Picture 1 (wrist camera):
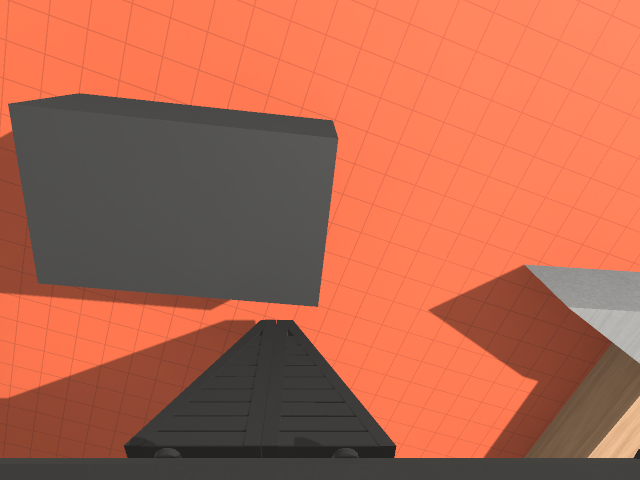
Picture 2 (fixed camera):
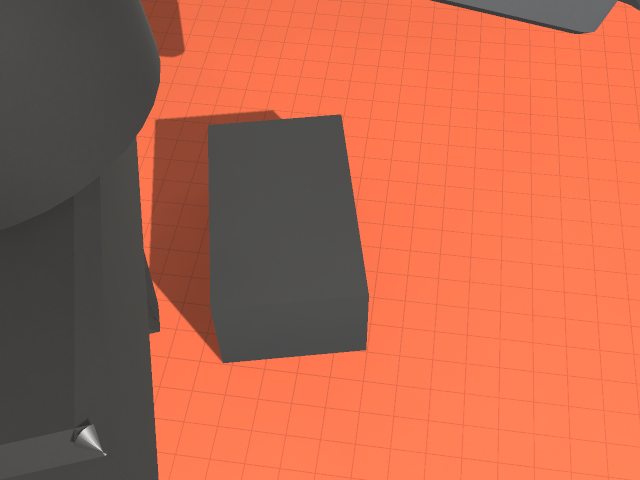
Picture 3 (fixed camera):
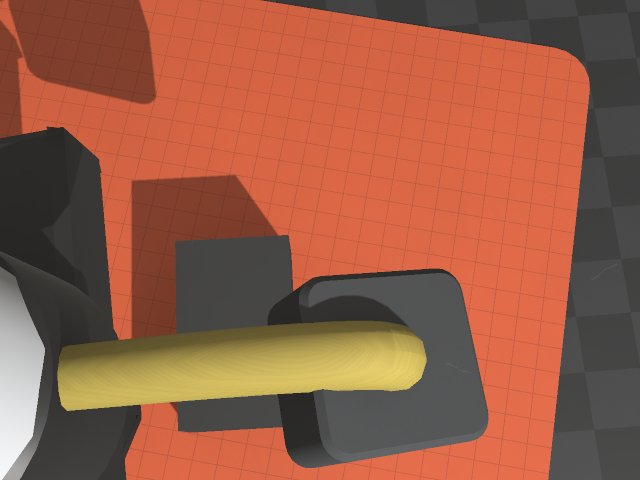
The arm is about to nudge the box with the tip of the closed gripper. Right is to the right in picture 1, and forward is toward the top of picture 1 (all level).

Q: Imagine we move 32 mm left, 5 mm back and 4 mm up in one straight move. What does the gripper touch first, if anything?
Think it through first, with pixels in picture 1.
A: Path of the gripper's tip: (277, 342) to (172, 365)
Height above the table: 10 mm to 14 mm
Nothing is in the way.
Answer: Nothing

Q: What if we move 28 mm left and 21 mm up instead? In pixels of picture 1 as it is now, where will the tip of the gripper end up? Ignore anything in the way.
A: (163, 392)

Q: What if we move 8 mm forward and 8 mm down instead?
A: (278, 306)

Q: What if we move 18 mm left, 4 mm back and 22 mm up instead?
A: (205, 406)

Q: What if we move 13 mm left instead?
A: (233, 342)
